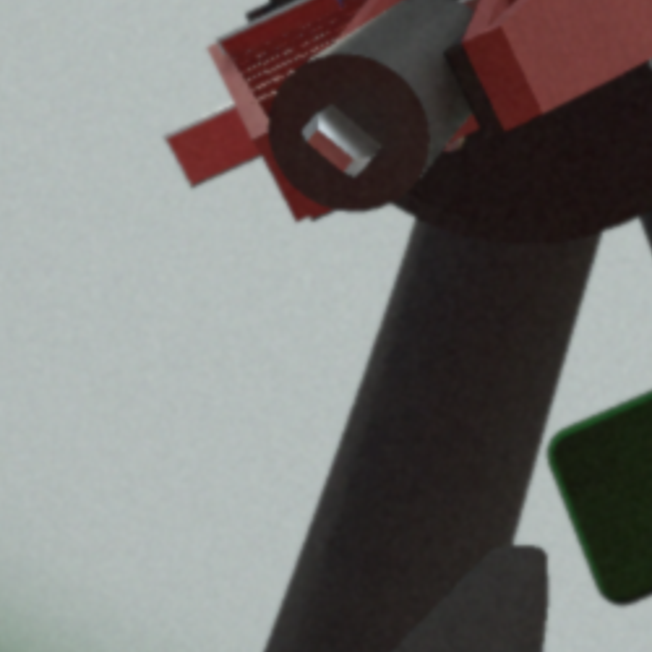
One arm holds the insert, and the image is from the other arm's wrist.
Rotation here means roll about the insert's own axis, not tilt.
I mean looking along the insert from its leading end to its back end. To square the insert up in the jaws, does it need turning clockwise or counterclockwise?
clockwise
